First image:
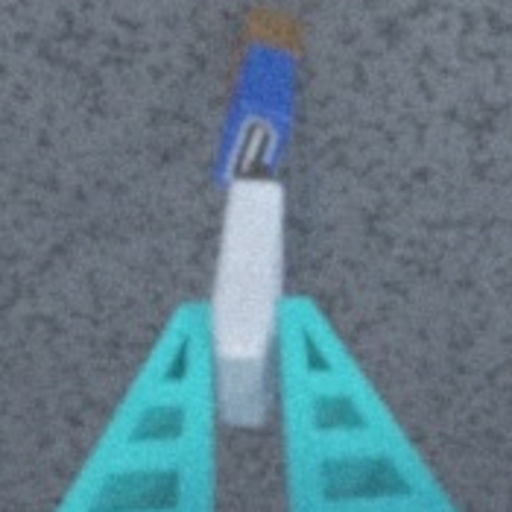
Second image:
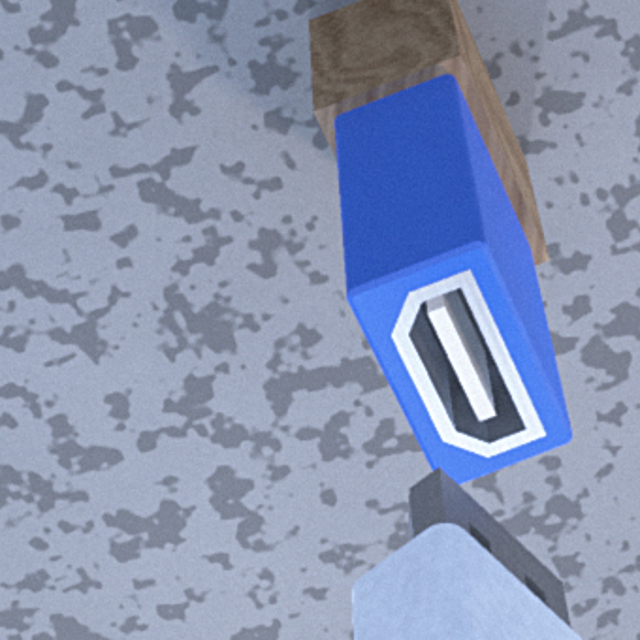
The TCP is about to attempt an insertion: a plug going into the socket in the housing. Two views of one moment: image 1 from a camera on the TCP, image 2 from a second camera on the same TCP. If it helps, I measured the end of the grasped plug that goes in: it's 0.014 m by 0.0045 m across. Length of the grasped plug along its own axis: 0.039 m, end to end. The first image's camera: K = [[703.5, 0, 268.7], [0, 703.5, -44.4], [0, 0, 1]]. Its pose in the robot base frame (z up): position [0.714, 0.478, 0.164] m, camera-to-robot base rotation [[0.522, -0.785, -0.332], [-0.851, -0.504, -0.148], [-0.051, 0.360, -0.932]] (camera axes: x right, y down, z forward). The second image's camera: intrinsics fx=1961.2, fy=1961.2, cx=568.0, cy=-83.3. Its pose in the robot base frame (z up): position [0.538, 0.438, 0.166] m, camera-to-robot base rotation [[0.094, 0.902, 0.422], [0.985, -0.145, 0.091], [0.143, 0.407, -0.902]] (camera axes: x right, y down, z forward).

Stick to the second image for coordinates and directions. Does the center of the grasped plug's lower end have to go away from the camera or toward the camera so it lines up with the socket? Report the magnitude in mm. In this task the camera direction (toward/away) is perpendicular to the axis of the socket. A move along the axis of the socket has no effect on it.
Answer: 4 mm toward

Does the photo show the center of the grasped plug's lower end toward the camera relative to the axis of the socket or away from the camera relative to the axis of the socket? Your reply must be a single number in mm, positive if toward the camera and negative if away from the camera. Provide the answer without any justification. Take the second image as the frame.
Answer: -4

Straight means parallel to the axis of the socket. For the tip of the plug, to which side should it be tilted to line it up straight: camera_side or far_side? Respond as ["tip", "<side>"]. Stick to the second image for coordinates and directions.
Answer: ["tip", "camera_side"]

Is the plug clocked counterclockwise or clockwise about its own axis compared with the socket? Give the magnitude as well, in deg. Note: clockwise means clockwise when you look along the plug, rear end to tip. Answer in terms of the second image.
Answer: 18 deg counterclockwise

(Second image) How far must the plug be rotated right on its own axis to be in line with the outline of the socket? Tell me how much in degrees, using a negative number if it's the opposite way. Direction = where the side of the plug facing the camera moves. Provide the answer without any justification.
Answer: 18
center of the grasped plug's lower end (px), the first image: [260, 189]
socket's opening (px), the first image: [252, 152]
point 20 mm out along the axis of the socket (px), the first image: [244, 221]
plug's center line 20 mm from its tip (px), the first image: [251, 275]
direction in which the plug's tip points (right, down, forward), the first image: [0.06, -0.39, 0.92]
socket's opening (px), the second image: [463, 371]
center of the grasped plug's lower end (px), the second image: [476, 540]
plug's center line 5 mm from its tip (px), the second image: [483, 590]
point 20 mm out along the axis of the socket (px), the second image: [491, 554]
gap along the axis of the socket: 14 mm
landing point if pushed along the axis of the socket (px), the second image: [458, 411]
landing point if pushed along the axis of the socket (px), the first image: [265, 142]

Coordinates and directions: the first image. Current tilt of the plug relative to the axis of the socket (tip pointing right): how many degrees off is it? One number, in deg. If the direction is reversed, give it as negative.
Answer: 0
